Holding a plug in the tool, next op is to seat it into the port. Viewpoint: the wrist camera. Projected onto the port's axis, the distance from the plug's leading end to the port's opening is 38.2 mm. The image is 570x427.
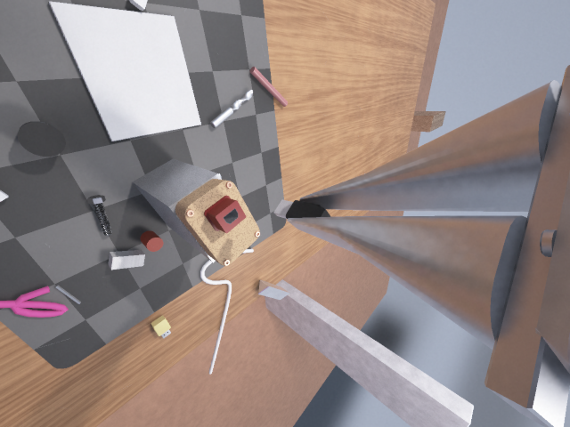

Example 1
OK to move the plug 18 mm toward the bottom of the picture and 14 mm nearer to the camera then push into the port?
No. Twist the plug 18 degrees clockwise, as seen from its tail end. Then make that move, and push it straight in.
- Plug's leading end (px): (280, 208)
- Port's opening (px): (231, 216)
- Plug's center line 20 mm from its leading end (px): (299, 213)
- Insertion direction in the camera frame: [-0.68, -0.18, 0.71]
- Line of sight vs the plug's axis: 43 degrees
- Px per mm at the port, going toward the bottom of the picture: 1.2
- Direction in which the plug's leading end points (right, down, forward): [-0.68, -0.18, 0.71]
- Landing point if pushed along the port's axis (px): (251, 201)
